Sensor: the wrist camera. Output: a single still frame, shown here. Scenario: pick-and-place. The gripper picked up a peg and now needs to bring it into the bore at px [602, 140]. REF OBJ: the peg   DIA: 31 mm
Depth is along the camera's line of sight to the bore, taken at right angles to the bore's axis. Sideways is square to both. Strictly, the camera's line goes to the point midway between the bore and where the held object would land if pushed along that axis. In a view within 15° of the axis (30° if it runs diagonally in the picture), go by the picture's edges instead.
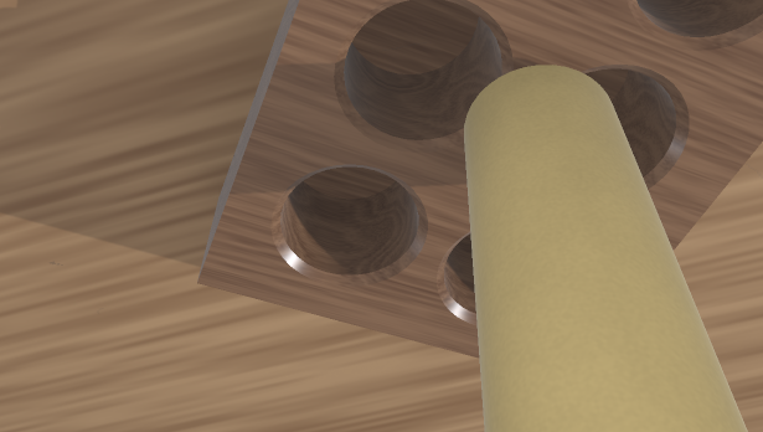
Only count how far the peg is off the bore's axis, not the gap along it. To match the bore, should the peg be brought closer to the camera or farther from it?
Farther
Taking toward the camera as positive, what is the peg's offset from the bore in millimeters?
11.5 mm
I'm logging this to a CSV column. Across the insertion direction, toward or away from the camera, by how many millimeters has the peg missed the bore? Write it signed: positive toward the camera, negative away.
11.5
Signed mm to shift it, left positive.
-10.8 mm
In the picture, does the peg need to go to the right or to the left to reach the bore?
It needs to go to the right.
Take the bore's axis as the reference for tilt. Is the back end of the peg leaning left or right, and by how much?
Left, 5.0°
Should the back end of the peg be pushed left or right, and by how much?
Right, 5.0°
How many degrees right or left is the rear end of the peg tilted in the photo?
5.0° left.
